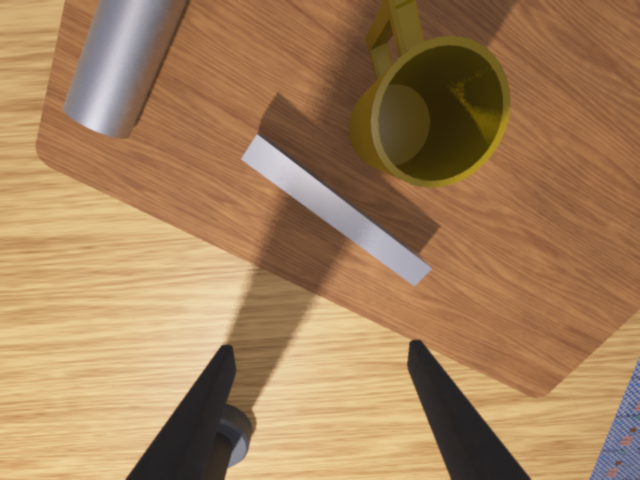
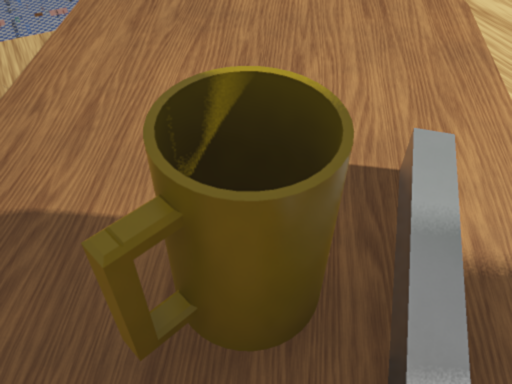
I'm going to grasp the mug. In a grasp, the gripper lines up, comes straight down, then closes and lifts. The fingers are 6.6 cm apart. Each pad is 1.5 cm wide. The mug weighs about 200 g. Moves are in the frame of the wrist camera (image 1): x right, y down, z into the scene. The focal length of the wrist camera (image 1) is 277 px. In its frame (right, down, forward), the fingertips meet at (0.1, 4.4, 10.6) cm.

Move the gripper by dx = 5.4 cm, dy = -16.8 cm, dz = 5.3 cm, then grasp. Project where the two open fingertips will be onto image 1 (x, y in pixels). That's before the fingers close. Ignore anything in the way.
(357, 25) and (472, 22)

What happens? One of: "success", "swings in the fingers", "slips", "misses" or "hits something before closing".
success
